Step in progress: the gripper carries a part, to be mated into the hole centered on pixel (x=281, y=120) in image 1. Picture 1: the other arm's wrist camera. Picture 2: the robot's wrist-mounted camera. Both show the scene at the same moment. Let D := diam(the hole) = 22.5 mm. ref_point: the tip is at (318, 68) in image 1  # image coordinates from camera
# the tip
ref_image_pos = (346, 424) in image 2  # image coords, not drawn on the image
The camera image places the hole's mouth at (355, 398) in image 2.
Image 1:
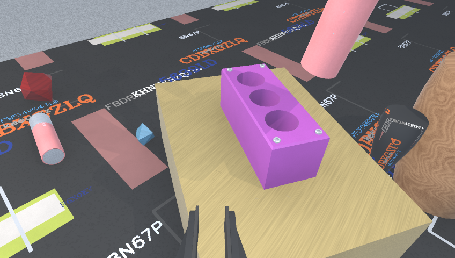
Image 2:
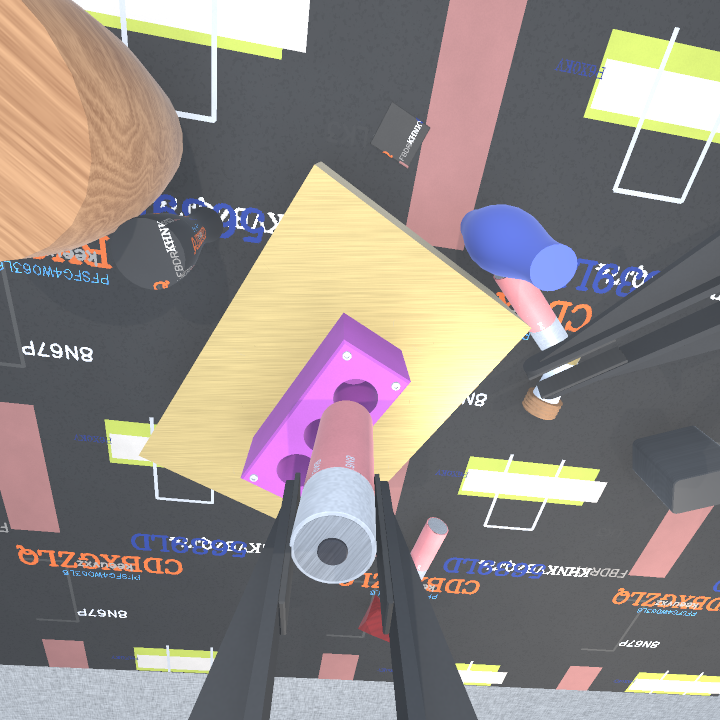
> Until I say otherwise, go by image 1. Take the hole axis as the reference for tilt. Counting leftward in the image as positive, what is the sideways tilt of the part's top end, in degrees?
-10°

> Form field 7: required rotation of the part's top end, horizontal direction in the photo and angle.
Left, 10°
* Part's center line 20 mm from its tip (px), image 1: (335, 35)
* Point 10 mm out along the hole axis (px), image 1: (284, 108)
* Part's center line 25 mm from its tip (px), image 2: (343, 455)
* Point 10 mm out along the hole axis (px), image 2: (356, 409)
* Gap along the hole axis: 41 mm
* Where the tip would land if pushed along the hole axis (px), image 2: (345, 376)
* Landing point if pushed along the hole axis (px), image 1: (302, 124)
